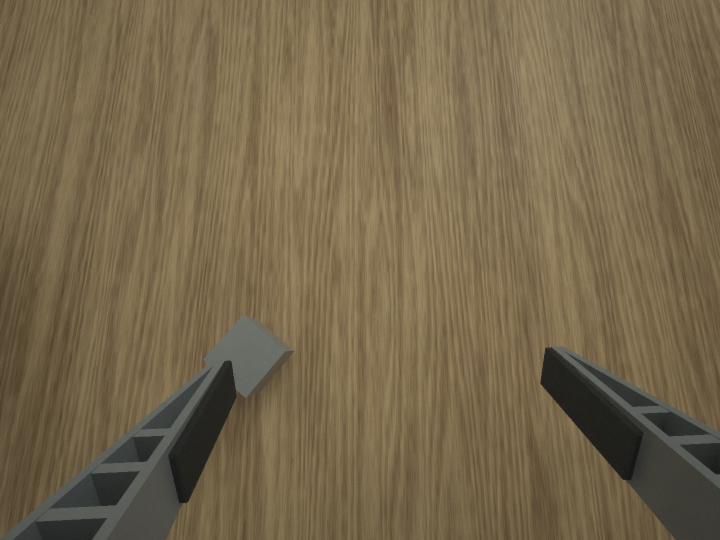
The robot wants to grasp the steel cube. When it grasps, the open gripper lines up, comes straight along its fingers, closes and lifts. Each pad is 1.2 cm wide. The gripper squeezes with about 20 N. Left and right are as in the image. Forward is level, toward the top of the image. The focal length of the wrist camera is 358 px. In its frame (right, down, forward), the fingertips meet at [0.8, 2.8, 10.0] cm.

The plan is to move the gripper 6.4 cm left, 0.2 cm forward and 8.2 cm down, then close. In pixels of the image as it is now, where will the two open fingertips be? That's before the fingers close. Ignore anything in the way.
[158, 362] and [332, 355]

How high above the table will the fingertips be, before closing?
1.1 cm

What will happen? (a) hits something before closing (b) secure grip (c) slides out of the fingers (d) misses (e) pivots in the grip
b

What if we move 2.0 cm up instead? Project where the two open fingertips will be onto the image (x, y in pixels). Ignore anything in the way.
[206, 385] and [585, 368]

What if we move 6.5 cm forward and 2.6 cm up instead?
[220, 108] and [565, 100]
